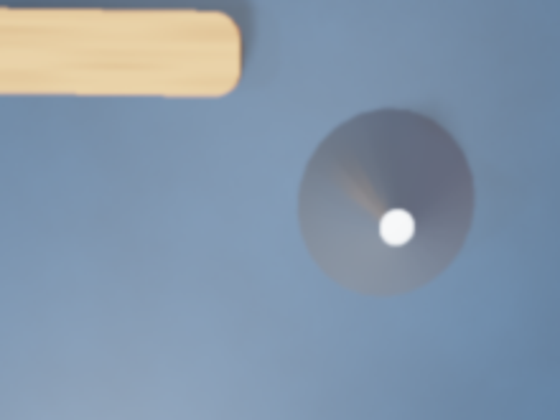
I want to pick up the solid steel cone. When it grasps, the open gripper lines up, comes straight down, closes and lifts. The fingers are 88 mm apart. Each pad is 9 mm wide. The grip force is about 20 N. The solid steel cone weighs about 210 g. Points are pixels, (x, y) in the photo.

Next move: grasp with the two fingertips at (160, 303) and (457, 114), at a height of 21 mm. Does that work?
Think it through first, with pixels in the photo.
Way in: clear.
The fingers overlap it by 7 mm from their tips.
They only catch its edge, so the first finger pushes it aside.
Answer: No.
